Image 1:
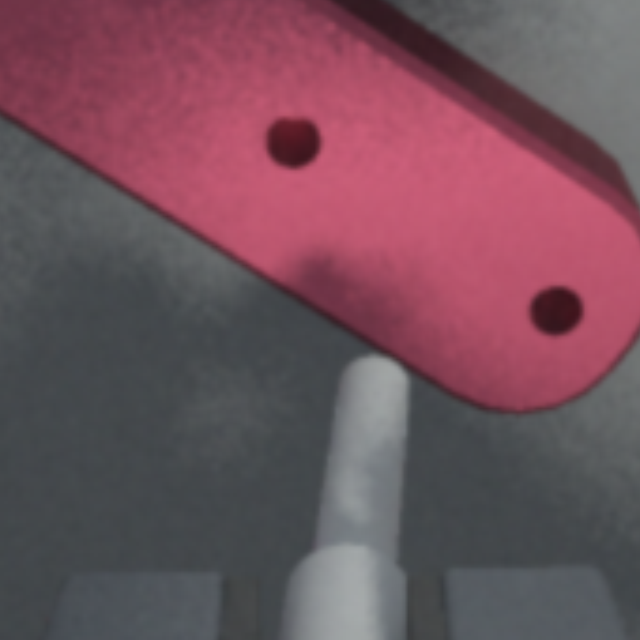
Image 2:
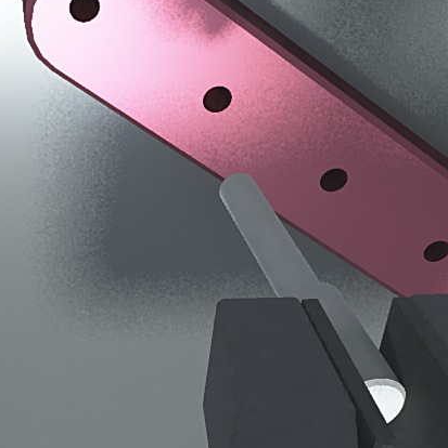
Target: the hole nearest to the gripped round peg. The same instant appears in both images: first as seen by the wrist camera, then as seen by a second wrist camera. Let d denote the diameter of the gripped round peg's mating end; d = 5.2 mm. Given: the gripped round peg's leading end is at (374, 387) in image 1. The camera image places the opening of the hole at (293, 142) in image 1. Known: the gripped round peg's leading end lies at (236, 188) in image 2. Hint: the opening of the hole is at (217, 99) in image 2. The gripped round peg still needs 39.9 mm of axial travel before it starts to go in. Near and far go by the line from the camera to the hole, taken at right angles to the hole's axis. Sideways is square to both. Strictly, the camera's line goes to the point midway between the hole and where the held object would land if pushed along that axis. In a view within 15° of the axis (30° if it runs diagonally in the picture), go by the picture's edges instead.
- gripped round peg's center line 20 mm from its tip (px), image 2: (287, 270)

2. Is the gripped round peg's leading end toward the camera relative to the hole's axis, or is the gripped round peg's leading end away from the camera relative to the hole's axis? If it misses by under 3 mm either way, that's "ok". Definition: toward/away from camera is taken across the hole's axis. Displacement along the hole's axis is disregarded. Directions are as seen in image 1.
away

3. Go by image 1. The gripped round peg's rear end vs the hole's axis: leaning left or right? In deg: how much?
left, 5 degrees
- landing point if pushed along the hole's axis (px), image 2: (185, 74)
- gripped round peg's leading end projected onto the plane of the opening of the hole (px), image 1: (361, 191)
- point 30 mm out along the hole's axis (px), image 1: (288, 271)
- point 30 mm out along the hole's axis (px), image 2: (258, 182)
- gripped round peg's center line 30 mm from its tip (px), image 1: (346, 626)
